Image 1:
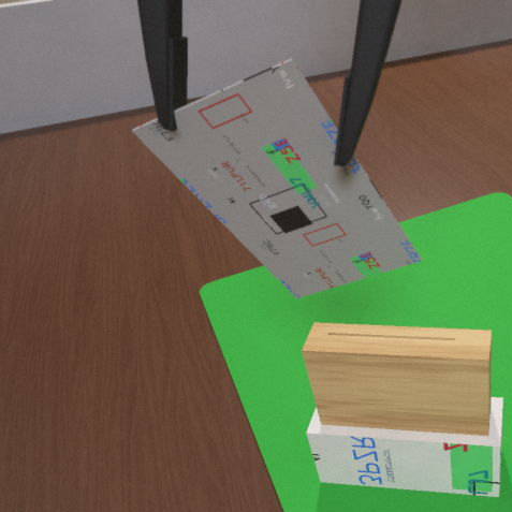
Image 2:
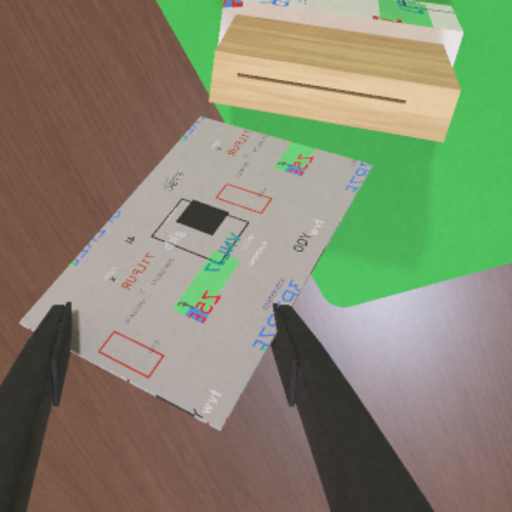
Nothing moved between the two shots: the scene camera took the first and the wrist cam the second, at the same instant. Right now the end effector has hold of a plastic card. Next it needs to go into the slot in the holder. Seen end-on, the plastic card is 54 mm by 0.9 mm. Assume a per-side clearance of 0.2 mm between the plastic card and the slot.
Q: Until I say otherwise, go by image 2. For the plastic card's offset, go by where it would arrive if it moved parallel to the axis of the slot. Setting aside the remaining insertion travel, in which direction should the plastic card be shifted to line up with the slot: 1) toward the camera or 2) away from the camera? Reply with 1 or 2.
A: 1
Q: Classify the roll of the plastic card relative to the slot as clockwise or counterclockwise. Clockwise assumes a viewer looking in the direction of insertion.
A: counterclockwise
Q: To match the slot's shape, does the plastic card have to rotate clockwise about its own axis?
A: yes
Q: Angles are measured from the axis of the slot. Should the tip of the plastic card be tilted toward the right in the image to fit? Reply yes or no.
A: no
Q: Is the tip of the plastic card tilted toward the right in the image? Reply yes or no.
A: yes
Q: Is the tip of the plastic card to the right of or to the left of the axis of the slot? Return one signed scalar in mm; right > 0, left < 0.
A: -8.8
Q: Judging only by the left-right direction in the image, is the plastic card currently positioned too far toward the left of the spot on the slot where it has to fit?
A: Yes
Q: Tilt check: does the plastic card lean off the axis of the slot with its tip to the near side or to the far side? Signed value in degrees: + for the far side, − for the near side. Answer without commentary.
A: -16.8
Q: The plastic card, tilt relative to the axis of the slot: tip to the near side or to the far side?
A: near side
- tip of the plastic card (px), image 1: (357, 279)
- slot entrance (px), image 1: (390, 336)
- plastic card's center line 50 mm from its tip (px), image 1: (282, 188)
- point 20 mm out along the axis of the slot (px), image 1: (385, 298)
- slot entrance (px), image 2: (319, 88)
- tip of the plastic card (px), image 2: (281, 139)
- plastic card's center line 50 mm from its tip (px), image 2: (194, 257)
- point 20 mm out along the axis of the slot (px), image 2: (316, 112)
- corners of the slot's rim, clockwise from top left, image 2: (240, 73), (403, 99), (402, 103), (239, 77)
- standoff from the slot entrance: 32.6 mm
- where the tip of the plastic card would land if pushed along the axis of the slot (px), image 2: (290, 98)
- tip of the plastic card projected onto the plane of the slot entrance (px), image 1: (367, 343)
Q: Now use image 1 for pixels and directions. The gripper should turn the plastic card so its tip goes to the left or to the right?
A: So the tip goes to the left.
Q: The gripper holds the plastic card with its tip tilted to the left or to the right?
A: The tip is tilted to the right.
